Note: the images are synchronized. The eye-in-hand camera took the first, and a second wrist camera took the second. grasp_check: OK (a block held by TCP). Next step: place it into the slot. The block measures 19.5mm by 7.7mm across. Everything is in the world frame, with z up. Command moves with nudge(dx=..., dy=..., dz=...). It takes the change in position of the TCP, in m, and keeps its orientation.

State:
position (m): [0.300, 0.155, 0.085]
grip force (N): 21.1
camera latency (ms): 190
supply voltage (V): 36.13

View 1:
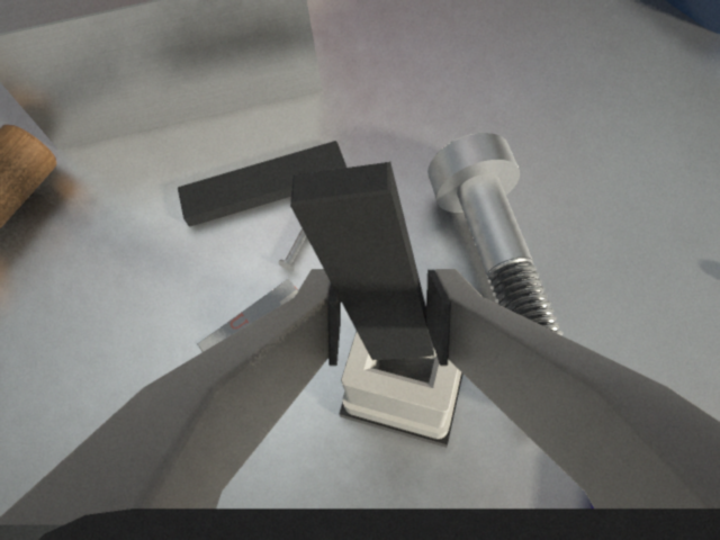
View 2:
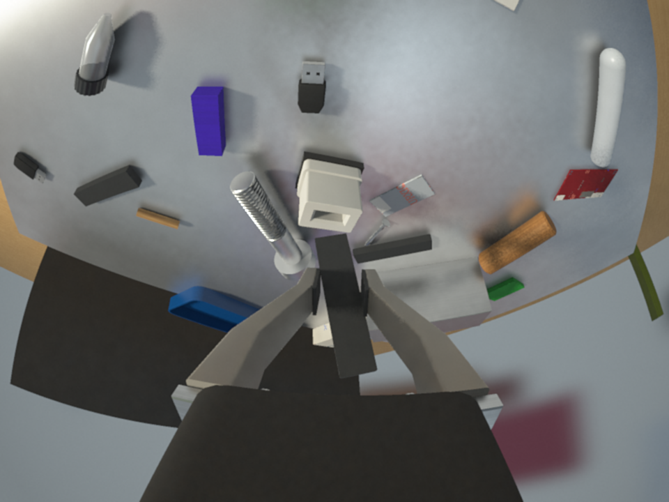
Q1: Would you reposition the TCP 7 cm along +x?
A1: nudge(dx=0.070, dy=0.000, dz=0.000)
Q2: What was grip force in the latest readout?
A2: 21.1 N
